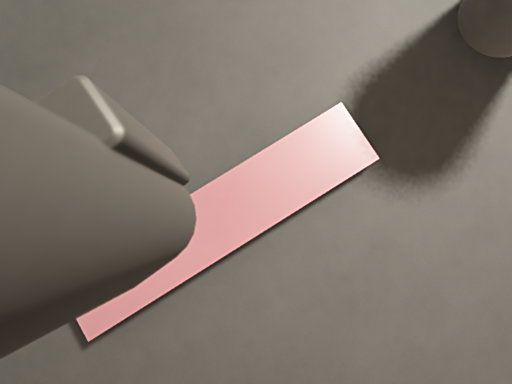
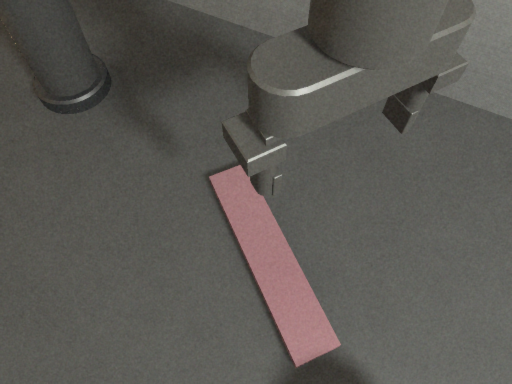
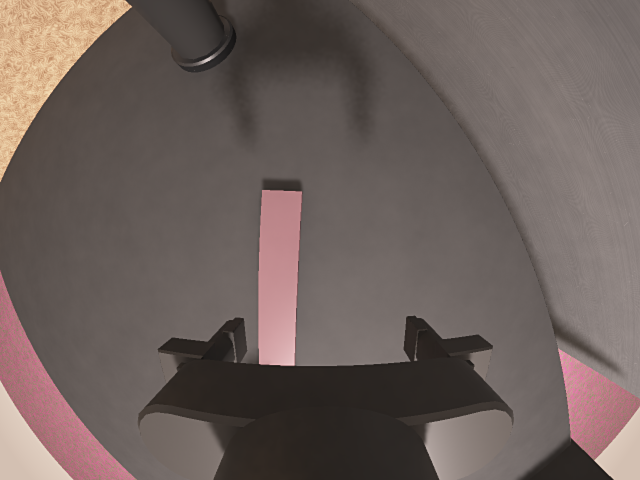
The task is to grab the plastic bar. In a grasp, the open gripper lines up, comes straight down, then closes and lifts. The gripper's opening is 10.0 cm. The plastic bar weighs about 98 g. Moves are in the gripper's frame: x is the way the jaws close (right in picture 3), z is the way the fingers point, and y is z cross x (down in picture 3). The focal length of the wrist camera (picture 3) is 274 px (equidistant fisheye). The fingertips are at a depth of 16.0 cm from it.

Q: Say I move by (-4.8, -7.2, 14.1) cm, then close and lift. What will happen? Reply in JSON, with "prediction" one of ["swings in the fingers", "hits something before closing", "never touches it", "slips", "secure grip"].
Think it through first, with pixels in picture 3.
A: Open fingertips: (236, 220) and (326, 218)
Their height above the table: 0.4 cm
Way in: clear.
The fingers overlap it by 0.8 cm from their tips.
Width at the pads: 4.4 cm
Once gripped, the pads press on it head-on.
Weight: about 98 g
Center of mass: (278, 284), 7.2 cm horizontally from the middle of where it's gripped
The pads can hold that.
Answer: {"prediction": "secure grip"}

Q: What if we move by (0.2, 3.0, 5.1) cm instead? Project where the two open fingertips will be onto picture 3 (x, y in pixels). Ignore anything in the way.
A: (267, 342) and (387, 341)

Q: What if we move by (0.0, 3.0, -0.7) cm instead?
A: (248, 379) and (403, 378)
